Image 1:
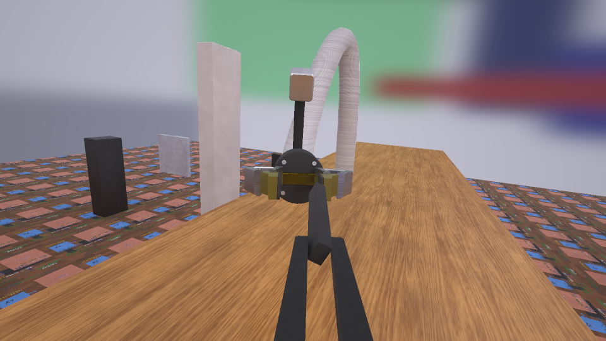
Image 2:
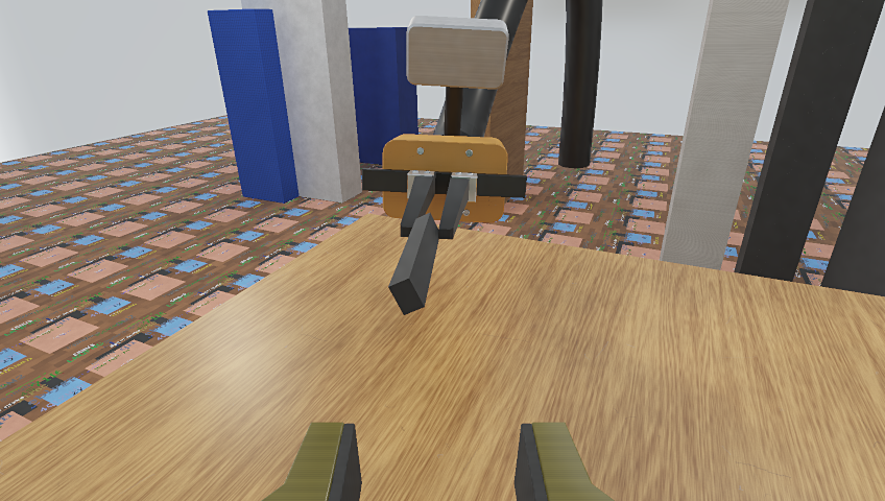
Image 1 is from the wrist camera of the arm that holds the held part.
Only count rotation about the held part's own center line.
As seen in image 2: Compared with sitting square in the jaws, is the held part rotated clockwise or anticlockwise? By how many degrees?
28 deg anticlockwise
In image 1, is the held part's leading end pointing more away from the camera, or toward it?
Away
